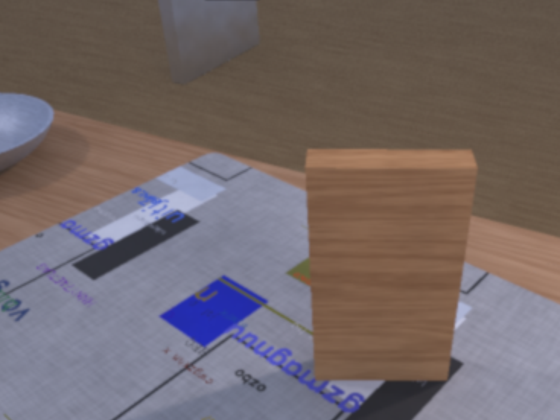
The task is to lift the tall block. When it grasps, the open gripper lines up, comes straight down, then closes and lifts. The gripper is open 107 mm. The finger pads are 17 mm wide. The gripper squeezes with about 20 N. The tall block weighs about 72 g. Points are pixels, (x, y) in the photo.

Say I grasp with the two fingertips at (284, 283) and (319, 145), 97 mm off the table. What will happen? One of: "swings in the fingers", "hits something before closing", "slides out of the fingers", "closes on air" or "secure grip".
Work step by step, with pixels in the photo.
Way in: clear.
The fingers overlap it by 23 mm from their tips.
Width at the pads: 15 mm
Once gripped, the pads press on it head-on.
Weight: about 72 g
Center of mass: (384, 277), 31 mm horizontally from the middle of where it's gripped
The pads can hold that.
Answer: secure grip
